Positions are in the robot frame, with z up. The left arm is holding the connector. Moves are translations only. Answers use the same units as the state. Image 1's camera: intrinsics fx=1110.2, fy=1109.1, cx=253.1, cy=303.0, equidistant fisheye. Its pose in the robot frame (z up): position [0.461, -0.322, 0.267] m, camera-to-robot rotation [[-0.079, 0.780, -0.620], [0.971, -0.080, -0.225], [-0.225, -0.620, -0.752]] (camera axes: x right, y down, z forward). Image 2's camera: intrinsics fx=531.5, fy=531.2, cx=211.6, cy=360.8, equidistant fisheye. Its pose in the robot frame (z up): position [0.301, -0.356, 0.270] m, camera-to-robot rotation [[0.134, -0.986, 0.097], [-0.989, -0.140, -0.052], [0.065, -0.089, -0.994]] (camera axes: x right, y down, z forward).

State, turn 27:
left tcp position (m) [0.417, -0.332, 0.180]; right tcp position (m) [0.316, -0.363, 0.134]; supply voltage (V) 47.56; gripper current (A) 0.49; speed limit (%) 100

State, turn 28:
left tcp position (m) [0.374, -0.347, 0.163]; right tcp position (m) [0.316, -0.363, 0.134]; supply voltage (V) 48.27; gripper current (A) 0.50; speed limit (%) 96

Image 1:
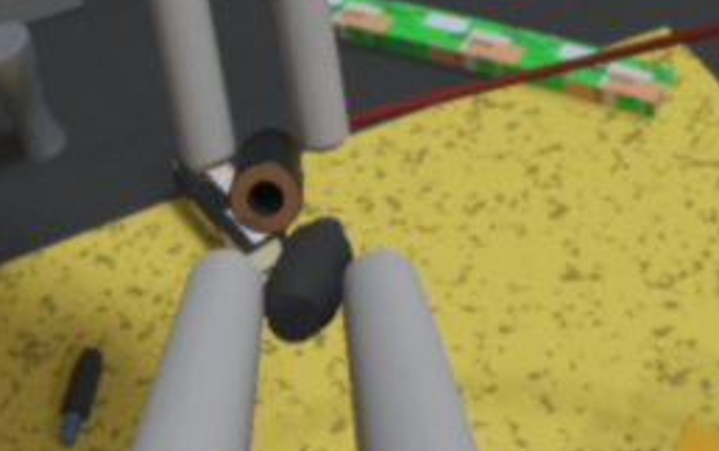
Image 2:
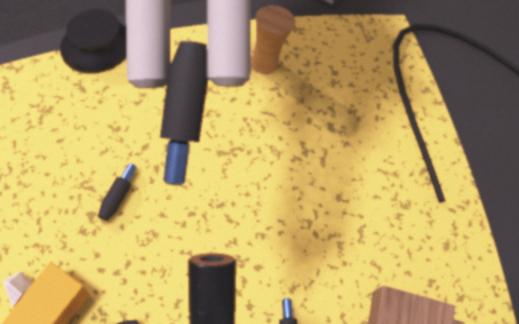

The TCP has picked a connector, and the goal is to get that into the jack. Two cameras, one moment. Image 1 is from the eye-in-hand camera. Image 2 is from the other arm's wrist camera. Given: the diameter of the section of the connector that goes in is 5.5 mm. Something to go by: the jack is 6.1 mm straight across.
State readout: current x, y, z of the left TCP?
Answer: [0.374, -0.347, 0.163]
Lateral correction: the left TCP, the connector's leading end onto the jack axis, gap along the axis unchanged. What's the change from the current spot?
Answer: [0.000, -0.009, 0.002]
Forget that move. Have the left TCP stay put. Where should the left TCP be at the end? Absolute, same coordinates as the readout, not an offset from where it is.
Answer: [0.374, -0.347, 0.163]
